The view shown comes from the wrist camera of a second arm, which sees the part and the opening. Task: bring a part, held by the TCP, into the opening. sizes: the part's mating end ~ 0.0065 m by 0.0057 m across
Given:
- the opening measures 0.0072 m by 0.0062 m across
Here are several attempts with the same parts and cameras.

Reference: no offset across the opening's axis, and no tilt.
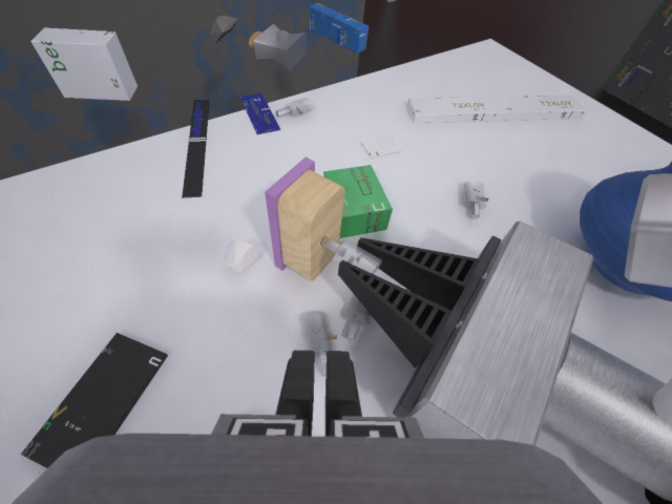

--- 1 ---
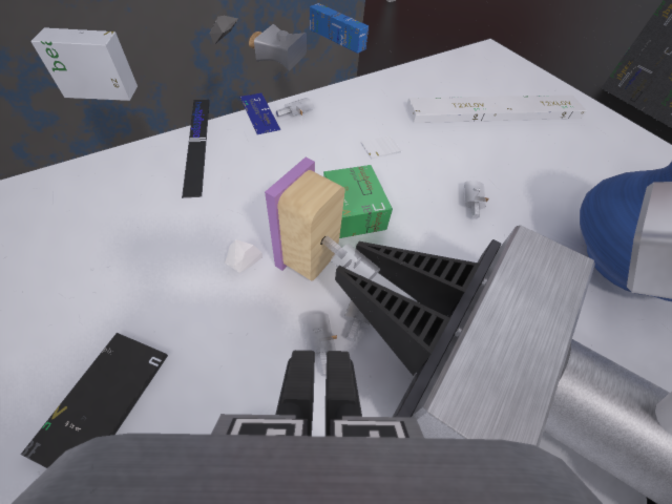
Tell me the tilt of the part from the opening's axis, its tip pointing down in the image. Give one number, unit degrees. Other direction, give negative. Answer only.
-9
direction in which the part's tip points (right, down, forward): [-0.72, -0.62, 0.30]
